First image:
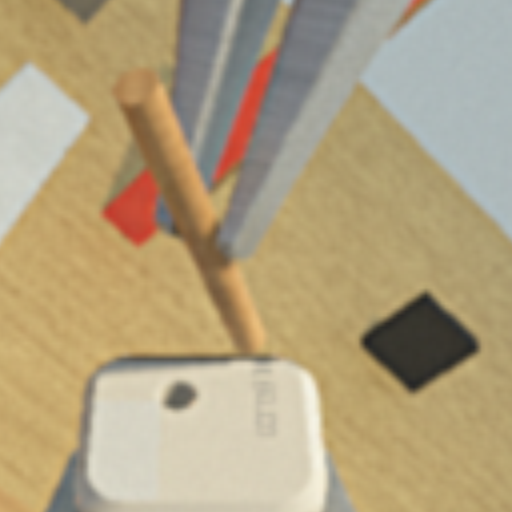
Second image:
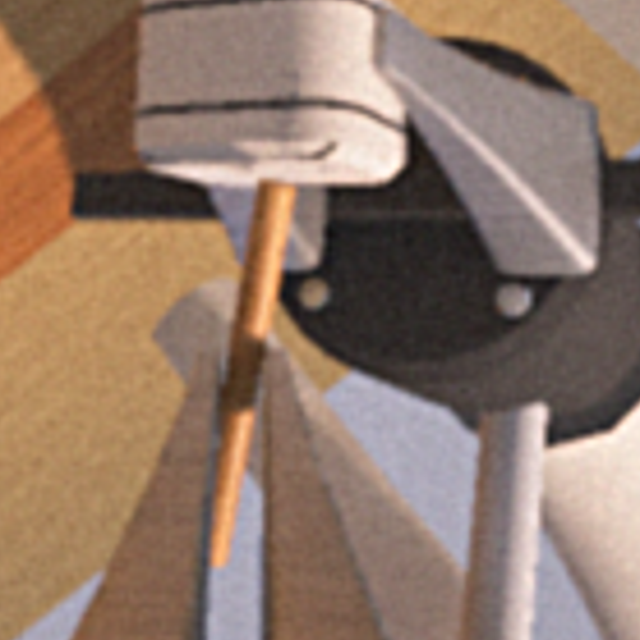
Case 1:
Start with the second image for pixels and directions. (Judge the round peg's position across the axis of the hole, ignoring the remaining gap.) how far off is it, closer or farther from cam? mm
closer, 9.9 mm
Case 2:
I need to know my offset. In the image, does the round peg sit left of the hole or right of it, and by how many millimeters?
Right of it, 5.0 mm
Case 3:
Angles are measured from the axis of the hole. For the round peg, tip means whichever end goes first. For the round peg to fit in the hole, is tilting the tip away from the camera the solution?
Yes
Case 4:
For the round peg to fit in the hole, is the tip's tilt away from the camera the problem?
No
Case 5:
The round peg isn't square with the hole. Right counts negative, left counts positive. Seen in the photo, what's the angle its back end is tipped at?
8°
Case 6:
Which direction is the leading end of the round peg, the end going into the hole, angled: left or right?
right
